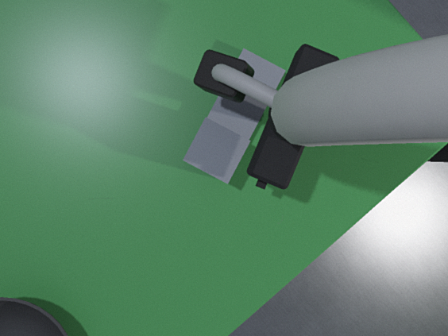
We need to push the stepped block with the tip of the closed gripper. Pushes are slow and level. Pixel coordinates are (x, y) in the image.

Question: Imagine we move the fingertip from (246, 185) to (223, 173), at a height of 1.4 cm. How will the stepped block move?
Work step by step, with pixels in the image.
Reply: In the image, it goes mostly left.
The center of mass is at (226, 132).
The push's line passes below the center of mass.
Pushing left, below the center of mass, turns it clockwise.
Answer: It slides, and turns clockwise by about 5° (seen from above).
